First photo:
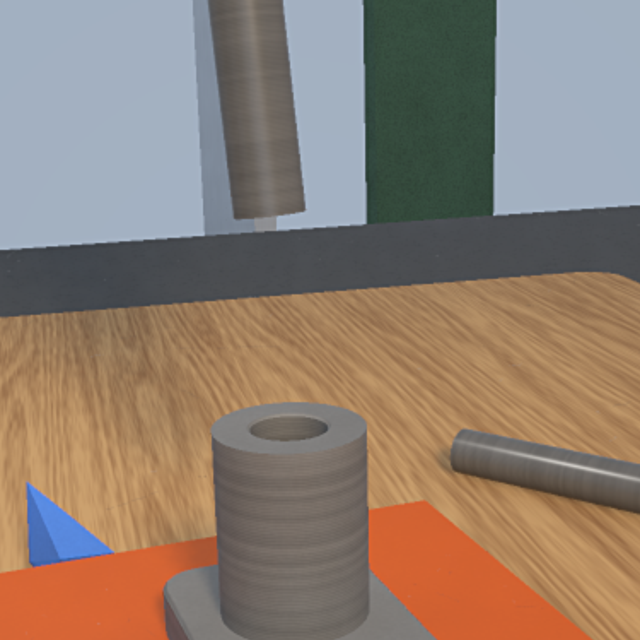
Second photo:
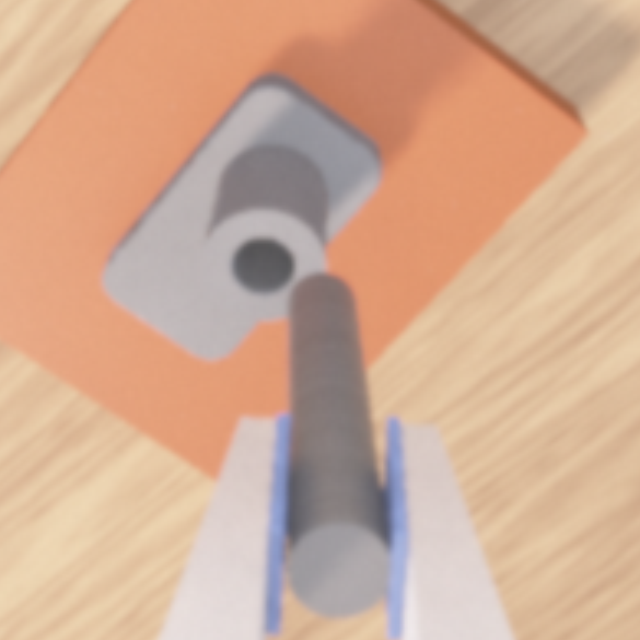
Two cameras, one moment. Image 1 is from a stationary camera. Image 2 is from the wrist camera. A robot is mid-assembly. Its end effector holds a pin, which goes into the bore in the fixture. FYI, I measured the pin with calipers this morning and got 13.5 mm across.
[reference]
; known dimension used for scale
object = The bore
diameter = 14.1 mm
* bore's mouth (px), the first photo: [288, 426]
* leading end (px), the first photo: [269, 214]
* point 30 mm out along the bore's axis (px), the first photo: [283, 260]
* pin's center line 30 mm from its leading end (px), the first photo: [250, 47]
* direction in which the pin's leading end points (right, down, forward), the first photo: [0.11, 0.98, 0.18]
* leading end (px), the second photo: [322, 305]
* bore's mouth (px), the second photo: [263, 266]
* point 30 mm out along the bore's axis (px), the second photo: [254, 342]
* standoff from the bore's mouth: 35.1 mm
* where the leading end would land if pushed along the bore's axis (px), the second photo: [324, 220]
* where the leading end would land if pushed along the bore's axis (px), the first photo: [276, 396]
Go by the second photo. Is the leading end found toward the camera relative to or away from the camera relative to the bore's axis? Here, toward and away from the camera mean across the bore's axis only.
toward
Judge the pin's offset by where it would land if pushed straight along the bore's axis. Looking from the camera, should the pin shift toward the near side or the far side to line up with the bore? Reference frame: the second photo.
Far side
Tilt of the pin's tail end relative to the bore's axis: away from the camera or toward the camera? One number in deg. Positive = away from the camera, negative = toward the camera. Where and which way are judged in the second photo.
-7
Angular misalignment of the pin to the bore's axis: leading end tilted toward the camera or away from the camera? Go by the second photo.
away
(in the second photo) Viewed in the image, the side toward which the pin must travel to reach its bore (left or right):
Left
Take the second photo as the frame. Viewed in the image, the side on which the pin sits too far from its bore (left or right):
Right
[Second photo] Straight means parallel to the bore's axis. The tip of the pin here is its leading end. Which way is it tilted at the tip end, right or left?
left
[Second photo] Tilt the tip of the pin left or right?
Right
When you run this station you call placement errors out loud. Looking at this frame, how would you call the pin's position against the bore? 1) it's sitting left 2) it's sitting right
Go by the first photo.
1
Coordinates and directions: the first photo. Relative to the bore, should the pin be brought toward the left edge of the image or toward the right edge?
It should be brought toward the right edge.
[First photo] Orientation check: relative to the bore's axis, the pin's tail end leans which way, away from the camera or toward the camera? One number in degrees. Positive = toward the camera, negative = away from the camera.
-6
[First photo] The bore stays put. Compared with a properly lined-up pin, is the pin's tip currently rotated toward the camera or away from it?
The tip is rotated 6° toward the camera.
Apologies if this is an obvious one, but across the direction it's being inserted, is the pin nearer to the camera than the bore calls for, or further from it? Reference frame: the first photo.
further
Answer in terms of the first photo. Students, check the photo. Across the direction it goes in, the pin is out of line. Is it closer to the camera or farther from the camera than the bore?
Farther
